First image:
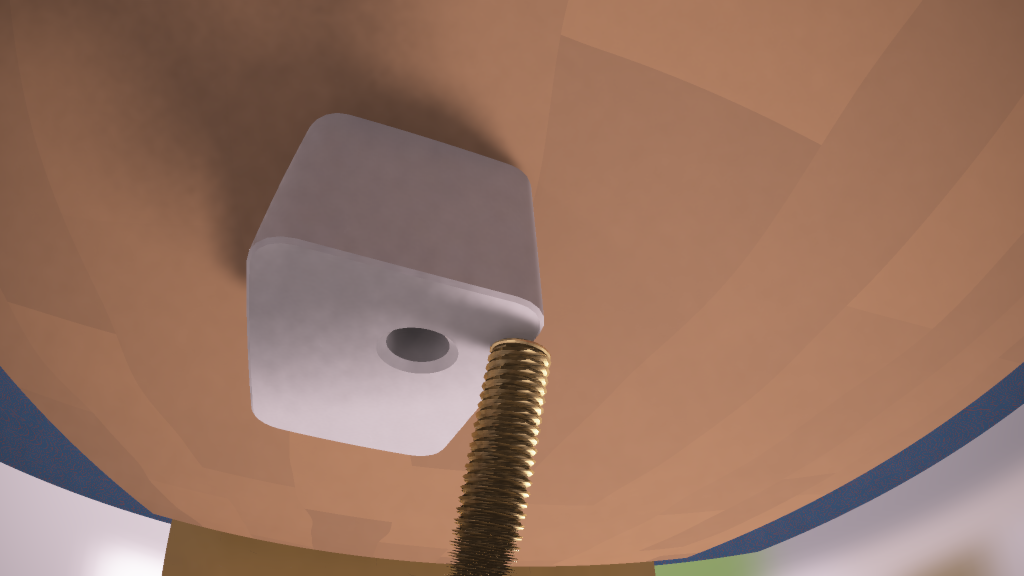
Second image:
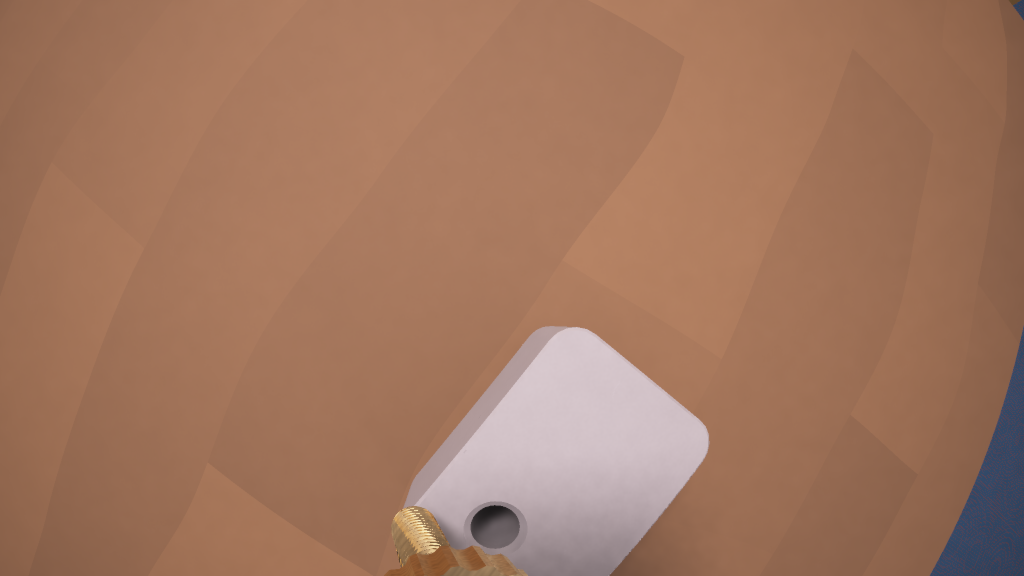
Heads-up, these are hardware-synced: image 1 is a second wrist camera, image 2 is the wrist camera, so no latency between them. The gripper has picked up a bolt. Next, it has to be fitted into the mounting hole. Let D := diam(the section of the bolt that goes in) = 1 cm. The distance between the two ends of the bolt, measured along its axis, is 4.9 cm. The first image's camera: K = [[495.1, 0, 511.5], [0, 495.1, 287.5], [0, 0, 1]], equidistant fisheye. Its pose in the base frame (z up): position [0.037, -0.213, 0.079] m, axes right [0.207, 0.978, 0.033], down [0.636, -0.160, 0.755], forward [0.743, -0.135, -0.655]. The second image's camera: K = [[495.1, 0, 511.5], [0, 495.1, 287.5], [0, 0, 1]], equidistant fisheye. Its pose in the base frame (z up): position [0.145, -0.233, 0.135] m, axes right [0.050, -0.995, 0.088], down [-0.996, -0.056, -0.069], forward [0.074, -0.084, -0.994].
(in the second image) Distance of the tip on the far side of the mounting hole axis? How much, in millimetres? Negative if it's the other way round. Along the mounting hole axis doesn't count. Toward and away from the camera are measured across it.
-0.5
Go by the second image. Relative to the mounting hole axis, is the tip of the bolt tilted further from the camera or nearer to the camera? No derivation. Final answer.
further
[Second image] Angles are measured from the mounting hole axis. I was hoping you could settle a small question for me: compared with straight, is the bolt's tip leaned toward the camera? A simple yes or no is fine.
No
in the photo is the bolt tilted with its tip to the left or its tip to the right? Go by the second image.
left
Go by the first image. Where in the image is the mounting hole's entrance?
[417, 352]
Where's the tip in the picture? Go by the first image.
[521, 351]
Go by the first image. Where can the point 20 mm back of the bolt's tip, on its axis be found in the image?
[498, 475]
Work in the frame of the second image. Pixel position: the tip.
[414, 526]
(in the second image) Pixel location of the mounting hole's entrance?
[495, 530]
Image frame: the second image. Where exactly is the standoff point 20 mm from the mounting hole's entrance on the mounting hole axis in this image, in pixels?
[502, 573]
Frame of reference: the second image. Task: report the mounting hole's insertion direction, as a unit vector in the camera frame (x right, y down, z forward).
[-0.09, 0.07, 0.99]
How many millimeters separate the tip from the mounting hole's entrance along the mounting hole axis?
2.2 mm
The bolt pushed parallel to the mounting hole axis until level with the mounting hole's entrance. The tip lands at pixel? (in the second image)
[415, 522]
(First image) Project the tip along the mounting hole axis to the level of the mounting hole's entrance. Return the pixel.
[520, 340]
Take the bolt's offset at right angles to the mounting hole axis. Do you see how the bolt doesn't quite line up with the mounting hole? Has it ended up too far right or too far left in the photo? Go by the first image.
It's ended up too far right.
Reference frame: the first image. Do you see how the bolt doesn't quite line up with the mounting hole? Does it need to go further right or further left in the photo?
It needs to go further left.
